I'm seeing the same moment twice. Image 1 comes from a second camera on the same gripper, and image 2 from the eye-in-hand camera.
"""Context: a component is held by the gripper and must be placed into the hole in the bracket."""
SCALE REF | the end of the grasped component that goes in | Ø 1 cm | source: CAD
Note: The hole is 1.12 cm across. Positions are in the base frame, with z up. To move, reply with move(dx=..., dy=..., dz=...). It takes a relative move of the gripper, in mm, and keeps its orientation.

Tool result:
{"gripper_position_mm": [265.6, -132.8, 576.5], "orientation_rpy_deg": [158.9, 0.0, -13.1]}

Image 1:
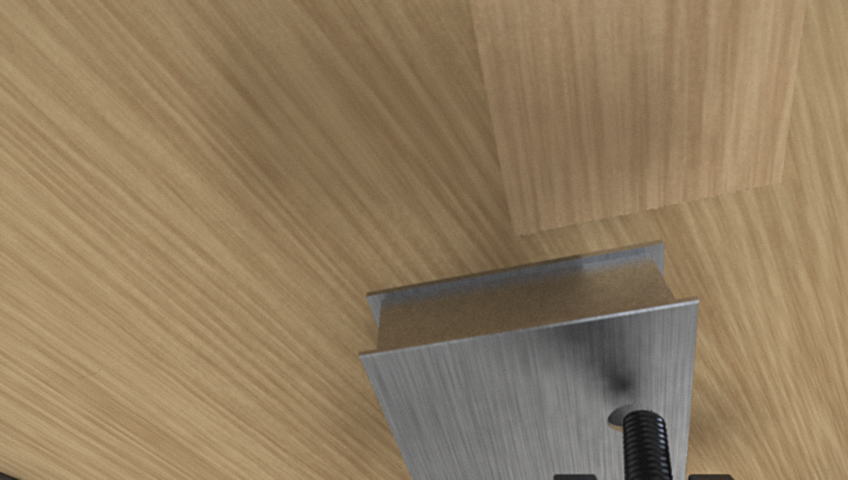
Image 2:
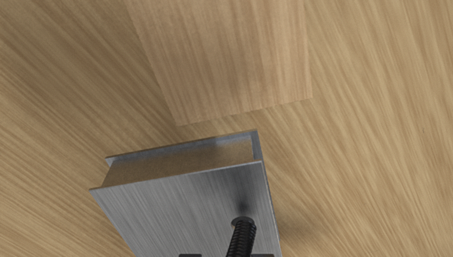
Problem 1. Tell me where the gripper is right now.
[265.6, -132.8, 576.5]
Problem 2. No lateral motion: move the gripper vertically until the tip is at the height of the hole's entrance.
move(dx=0.0, dy=0.0, dz=-3.9)
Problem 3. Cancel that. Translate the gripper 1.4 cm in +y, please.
move(dx=0.0, dy=14.0, dz=0.0)
